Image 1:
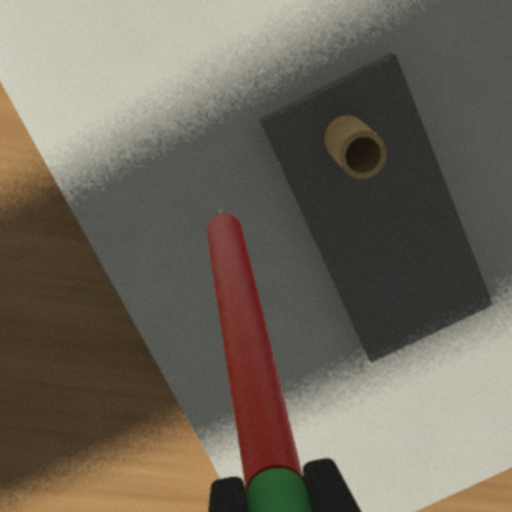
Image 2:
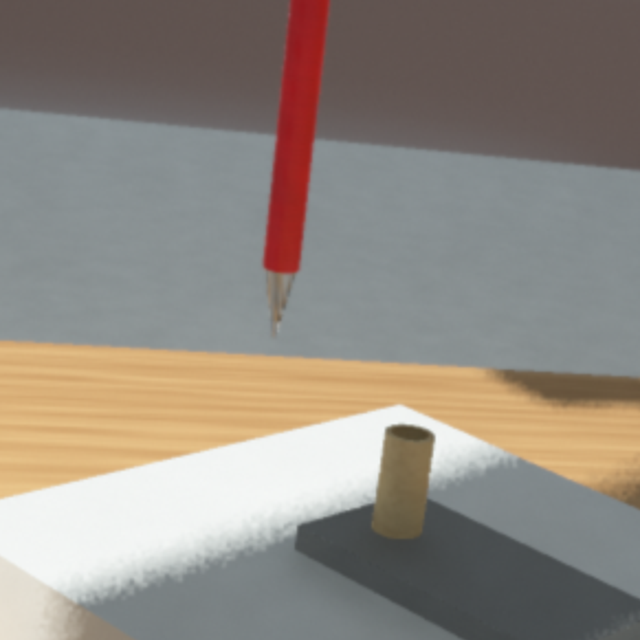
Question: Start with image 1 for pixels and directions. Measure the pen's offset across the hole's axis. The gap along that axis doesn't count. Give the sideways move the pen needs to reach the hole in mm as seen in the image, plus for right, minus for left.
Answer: +39.0 mm
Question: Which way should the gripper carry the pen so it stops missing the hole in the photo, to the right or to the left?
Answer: It should carry it to the right.
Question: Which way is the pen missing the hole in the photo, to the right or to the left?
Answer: It's missing it to the left.
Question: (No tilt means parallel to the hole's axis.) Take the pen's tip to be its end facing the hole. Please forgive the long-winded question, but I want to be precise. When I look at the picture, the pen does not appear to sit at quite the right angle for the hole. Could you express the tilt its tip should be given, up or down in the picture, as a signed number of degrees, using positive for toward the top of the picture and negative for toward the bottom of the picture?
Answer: -3°
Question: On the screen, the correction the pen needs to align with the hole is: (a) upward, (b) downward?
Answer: (a) upward
